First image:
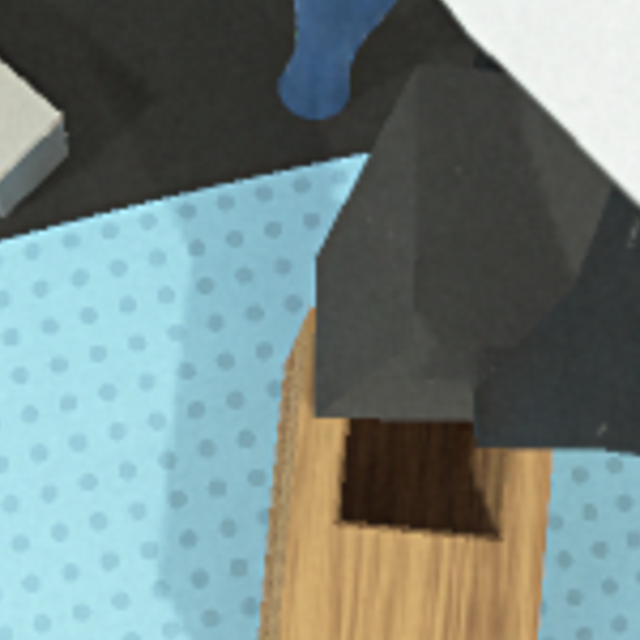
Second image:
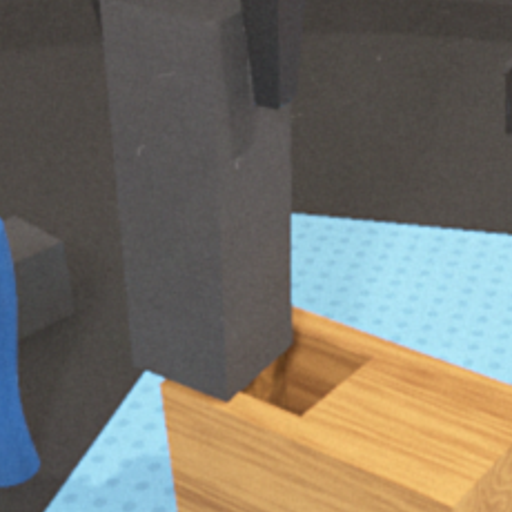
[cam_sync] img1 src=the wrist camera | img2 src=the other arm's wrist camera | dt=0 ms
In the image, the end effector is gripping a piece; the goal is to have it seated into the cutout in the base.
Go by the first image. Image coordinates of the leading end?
[395, 339]

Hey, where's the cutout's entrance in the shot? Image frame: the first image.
[428, 446]

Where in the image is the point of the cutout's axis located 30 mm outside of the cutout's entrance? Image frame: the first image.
[465, 424]

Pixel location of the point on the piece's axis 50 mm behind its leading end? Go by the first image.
[453, 291]

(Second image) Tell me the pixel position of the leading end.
[214, 354]

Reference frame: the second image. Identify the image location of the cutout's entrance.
[290, 365]

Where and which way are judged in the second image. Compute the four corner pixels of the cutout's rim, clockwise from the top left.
[208, 376], [281, 322], [370, 355], [300, 413]

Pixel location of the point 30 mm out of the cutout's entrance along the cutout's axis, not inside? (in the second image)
[283, 267]

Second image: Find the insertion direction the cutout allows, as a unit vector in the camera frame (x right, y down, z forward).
[0.00, 0.87, 0.50]

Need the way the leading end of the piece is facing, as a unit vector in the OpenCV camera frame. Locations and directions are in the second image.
[-0.06, 0.85, 0.53]

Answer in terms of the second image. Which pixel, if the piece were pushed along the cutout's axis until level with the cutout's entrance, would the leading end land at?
[214, 358]

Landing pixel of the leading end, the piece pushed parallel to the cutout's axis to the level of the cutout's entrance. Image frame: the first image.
[394, 340]

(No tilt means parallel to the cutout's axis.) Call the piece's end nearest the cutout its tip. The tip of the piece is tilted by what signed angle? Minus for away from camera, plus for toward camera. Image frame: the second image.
-3°

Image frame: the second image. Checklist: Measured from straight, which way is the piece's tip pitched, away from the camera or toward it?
The tip is pitched 3° away from the camera.

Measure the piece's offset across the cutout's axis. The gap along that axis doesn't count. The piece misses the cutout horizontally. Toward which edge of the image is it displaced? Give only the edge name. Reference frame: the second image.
left

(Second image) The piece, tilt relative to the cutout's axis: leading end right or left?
Left

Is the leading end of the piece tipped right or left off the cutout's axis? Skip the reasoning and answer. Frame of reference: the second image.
Left

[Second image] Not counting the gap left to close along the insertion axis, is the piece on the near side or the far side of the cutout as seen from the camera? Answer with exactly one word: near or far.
far

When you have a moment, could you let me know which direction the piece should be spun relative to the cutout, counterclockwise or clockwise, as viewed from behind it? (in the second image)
Clockwise

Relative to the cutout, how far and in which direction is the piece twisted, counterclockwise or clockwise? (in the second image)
It's twisted 5° counterclockwise.

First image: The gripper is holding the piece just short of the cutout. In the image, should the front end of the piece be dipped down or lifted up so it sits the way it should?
down

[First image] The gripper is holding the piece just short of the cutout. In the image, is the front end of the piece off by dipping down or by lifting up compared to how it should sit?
up
